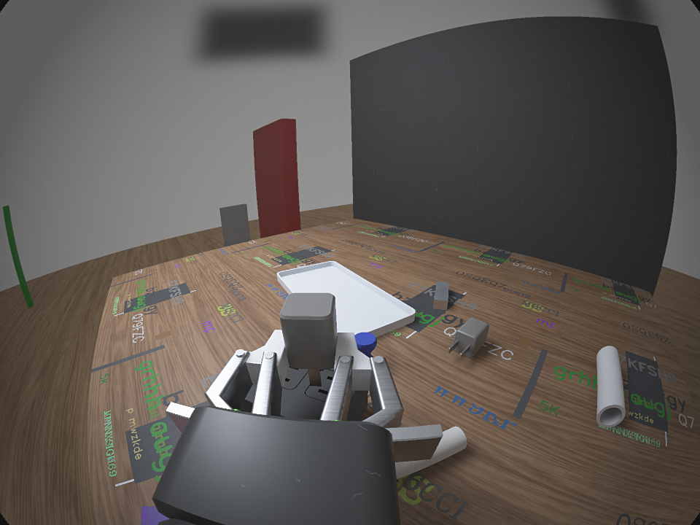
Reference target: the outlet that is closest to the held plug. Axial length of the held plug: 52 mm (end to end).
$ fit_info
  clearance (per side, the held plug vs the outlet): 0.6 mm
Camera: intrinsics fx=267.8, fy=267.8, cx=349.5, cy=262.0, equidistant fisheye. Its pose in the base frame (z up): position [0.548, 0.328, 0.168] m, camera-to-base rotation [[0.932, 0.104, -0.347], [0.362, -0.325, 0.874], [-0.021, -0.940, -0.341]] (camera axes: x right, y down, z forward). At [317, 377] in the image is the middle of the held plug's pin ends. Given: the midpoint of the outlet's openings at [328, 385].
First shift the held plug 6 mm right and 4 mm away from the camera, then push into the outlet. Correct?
Not yet. Swing the held plug's back end 2.2 degrees away from the camera, pivoting on its tip. Roll it 20.2 degrees clockwise, as seen from its back end. Then make that move, and guide it straight in.

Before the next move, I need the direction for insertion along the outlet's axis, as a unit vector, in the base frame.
[0.00, 0.00, -1.00]

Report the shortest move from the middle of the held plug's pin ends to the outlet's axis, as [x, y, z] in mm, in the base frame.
[3.2, 6.6, 0.0]

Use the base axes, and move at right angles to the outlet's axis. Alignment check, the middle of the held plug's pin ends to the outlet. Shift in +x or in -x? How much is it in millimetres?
3 mm +x
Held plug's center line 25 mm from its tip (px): [313, 346]
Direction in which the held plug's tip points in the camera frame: [0.02, 0.93, 0.38]
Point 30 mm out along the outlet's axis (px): [324, 348]

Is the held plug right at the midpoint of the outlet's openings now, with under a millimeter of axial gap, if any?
No
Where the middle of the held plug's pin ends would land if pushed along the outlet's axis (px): [319, 390]
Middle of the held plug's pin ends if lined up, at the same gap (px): [327, 372]
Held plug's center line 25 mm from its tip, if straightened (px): [313, 344]
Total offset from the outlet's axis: 7 mm
